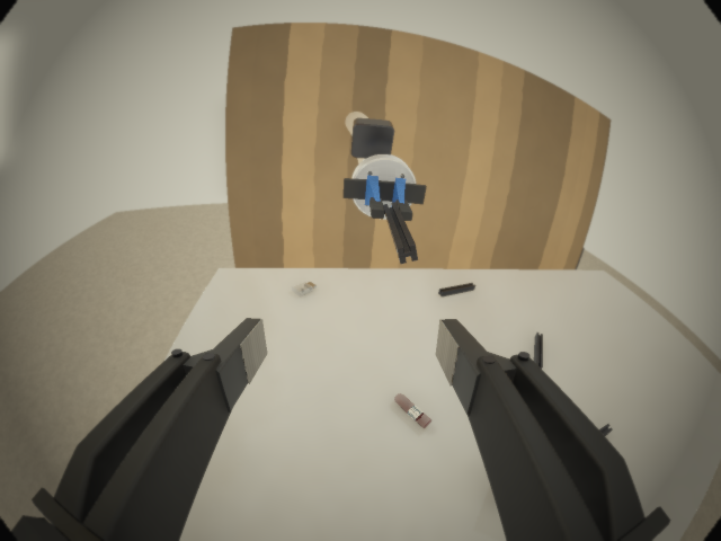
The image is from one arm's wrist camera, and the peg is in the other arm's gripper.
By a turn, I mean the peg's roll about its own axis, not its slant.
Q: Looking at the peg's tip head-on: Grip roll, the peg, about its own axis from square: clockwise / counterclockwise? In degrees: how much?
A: Counterclockwise, 19 degrees

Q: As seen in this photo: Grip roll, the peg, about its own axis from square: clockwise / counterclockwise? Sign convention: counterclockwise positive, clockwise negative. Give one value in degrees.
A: 19
